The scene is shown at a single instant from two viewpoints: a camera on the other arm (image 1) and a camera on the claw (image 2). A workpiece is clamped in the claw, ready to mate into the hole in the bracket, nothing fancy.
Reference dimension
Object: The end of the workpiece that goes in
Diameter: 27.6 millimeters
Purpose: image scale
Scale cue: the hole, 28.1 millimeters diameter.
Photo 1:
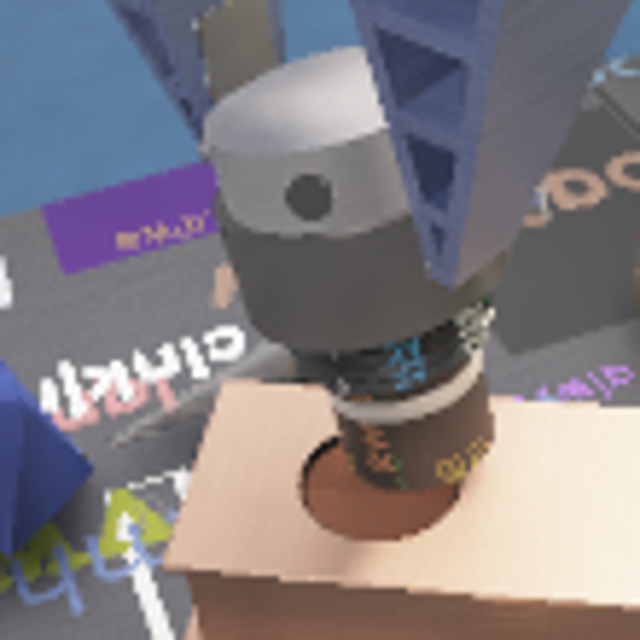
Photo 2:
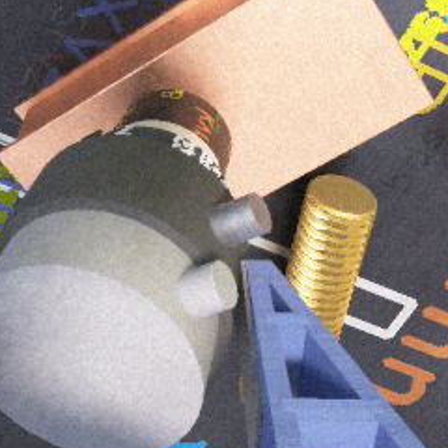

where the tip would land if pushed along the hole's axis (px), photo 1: (423, 462)
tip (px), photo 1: (422, 445)
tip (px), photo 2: (176, 137)
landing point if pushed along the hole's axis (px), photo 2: (176, 128)
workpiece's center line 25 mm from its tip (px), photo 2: (150, 198)
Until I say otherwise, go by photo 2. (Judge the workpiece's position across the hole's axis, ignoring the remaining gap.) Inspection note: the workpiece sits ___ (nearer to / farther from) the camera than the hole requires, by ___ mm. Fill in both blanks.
Nearer to, 8.4 mm
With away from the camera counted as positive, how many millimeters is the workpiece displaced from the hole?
-8.4 mm
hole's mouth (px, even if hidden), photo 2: (164, 157)
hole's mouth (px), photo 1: (380, 479)
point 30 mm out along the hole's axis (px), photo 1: (371, 356)
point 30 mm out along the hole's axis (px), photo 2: (163, 233)
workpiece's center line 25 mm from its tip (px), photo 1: (391, 331)
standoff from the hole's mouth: 4.3 mm
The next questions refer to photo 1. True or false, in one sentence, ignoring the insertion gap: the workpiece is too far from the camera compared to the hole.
True, it is too far from the camera.
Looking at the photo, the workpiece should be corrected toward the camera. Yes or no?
Yes
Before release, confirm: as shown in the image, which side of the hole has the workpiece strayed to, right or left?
Right
